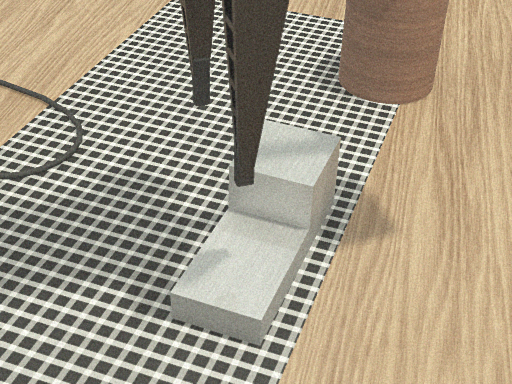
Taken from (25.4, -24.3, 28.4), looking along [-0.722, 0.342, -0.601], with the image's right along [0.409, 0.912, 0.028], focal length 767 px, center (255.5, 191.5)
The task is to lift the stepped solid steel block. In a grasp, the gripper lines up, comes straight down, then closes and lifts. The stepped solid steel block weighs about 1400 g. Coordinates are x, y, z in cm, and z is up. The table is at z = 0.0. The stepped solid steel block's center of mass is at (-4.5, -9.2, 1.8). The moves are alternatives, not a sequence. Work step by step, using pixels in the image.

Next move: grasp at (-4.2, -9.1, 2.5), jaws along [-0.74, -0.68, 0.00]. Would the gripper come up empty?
Open fingertips: (216, 189) and (338, 223)
Their height above the table: 2.5 cm
Way in: clear.
The fingers overlap it by 2.2 cm from their tips.
Width at the pads: 4.7 cm
Once gripped, the pads press on it head-on.
Weight: about 1400 g
Center of mass: (270, 213), 0.0 cm horizontally from the middle of where it's gripped
The pads can hold that.
Answer: No.

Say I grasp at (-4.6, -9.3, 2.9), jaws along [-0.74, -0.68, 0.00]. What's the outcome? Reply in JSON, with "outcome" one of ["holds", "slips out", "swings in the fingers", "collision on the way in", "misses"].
Open fingertips: (211, 180) and (332, 214)
Their height above the table: 2.9 cm
Way in: clear.
The fingers overlap it by 1.7 cm from their tips.
Width at the pads: 4.7 cm
Once gripped, the pads press on it head-on.
Weight: about 1400 g
Center of mass: (270, 213), 0.1 cm horizontally from the middle of where it's gripped
The pads can hold that.
Answer: {"outcome": "holds"}
